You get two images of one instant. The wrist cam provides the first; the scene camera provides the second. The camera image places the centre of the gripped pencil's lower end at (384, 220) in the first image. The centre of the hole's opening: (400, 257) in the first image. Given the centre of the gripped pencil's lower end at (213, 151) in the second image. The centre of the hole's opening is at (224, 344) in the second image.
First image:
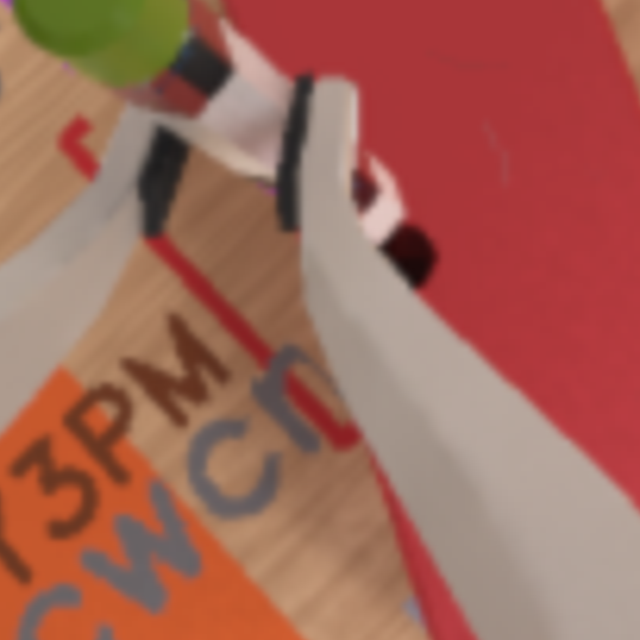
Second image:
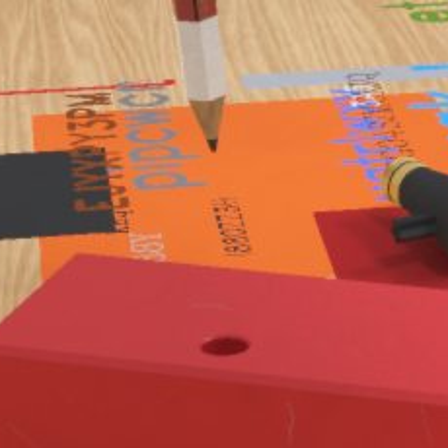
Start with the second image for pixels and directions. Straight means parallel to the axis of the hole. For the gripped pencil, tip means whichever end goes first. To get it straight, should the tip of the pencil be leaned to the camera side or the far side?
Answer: Lean it 5° to the camera side.
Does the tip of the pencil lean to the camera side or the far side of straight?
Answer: It leans to the far side, by 5°.
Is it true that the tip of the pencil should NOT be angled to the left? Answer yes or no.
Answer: no
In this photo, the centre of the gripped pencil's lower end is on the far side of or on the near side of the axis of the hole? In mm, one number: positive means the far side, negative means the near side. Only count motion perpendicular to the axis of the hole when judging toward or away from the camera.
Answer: 0
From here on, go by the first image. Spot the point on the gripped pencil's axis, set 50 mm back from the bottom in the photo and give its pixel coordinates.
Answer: (286, 145)
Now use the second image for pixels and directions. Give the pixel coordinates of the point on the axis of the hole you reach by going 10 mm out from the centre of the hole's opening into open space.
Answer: (221, 294)
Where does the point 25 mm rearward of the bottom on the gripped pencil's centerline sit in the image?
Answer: (195, 17)
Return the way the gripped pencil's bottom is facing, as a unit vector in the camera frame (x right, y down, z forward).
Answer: [0.06, 0.84, 0.54]
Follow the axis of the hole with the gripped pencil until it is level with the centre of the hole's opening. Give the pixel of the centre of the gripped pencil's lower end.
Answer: (224, 345)
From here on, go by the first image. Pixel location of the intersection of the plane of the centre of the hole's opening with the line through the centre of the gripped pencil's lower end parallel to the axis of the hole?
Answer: (400, 258)
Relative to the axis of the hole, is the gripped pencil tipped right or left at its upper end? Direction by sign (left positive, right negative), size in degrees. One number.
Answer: 6
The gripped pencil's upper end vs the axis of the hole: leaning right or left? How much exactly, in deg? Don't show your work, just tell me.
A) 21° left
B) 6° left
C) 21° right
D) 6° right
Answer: B
